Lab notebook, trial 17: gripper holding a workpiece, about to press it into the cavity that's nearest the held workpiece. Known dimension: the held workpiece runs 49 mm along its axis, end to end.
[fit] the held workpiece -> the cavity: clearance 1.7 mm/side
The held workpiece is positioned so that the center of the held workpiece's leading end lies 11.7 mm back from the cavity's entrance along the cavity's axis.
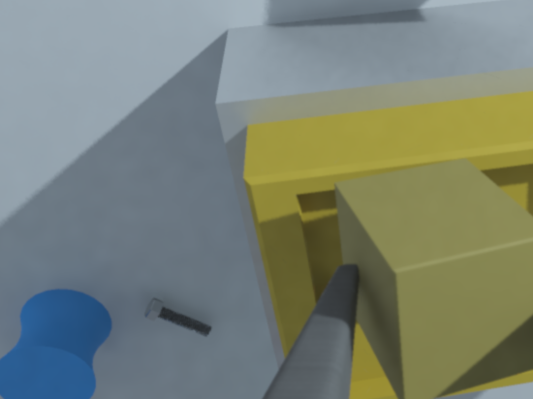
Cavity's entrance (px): [374, 242]
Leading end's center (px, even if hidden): [404, 230]
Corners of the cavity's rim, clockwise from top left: [295, 194], [437, 175], [442, 285], [315, 304]
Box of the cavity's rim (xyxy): [295, 175, 442, 304]
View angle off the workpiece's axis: 33°
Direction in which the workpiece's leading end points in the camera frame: [-0.36, -0.43, 0.83]
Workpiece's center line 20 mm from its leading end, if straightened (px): [415, 272]
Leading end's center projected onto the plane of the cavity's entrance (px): [399, 208]
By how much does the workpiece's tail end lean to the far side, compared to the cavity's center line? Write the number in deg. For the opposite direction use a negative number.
-4
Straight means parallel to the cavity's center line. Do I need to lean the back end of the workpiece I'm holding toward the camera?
No.
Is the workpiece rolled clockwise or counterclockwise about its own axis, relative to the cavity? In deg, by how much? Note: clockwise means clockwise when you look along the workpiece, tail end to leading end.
2° clockwise
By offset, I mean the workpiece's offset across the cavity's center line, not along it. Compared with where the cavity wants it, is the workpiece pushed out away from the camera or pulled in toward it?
Pulled in
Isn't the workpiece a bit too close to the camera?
Yes
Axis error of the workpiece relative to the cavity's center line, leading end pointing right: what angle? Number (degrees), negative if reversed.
-12
